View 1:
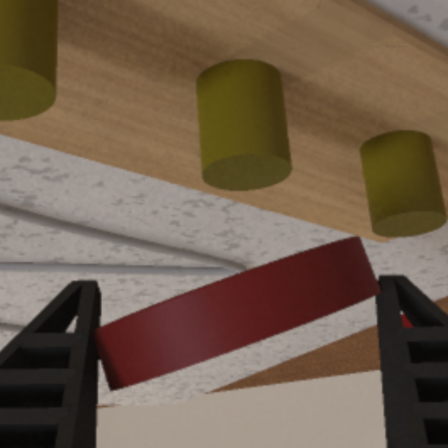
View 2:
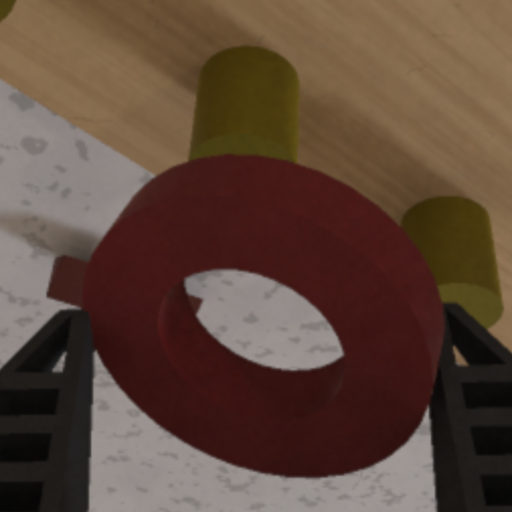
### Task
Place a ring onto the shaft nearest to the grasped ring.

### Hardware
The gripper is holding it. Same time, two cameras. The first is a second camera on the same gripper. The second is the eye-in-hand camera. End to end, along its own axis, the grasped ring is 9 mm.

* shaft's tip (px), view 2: (242, 171)
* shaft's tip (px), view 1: (246, 173)
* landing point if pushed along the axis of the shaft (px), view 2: (276, 183)
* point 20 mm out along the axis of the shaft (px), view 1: (257, 290)
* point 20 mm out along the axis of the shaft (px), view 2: (233, 292)
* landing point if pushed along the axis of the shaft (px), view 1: (218, 169)
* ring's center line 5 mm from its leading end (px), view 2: (258, 326)

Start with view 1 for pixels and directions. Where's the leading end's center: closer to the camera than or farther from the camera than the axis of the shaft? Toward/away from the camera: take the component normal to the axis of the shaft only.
closer
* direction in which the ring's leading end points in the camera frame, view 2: [0.32, -0.51, 0.80]
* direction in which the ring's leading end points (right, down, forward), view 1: [-0.33, -0.92, 0.20]

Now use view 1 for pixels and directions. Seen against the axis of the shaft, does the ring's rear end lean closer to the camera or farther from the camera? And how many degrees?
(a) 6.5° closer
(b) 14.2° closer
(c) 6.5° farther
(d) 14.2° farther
d

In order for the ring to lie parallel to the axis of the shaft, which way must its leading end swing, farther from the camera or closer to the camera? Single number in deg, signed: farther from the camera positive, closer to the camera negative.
14.2
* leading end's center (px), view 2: (271, 300)

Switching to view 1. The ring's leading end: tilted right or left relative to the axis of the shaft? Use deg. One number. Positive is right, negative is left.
-14.9

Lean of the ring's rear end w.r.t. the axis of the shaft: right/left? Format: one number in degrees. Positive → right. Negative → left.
14.9
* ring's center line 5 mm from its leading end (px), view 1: (238, 315)
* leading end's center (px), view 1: (227, 284)

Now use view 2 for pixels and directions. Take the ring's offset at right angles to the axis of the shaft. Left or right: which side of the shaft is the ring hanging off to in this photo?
right
